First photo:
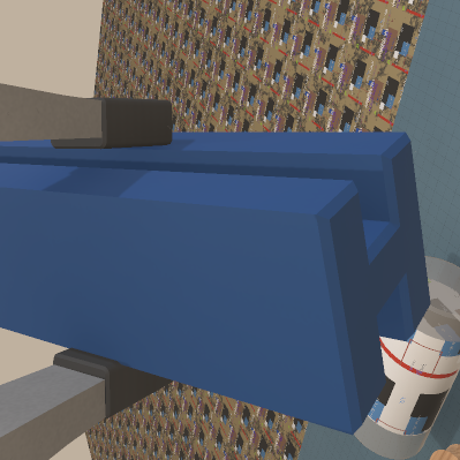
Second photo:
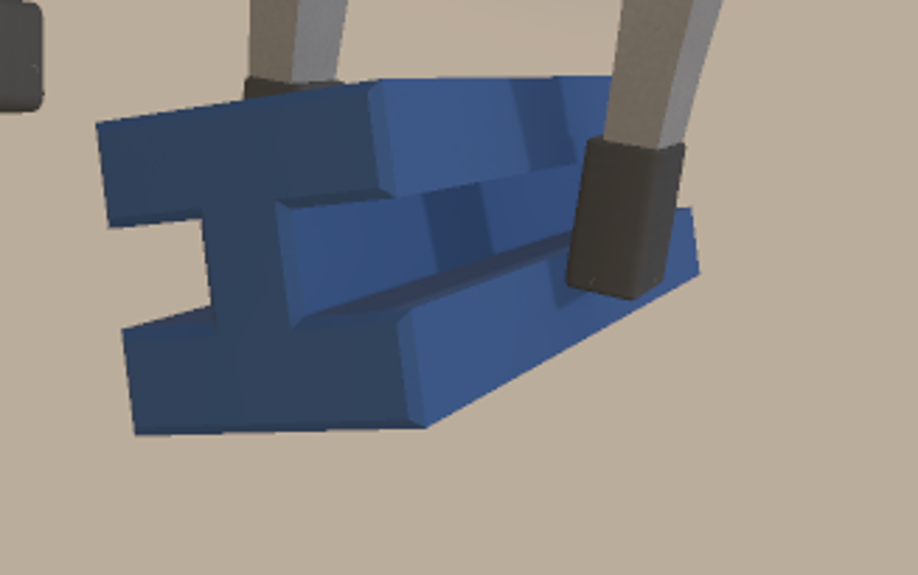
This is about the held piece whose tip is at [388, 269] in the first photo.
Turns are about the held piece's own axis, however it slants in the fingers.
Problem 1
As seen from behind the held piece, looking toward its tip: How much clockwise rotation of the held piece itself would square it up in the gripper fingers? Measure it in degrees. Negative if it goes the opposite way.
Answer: -17.0
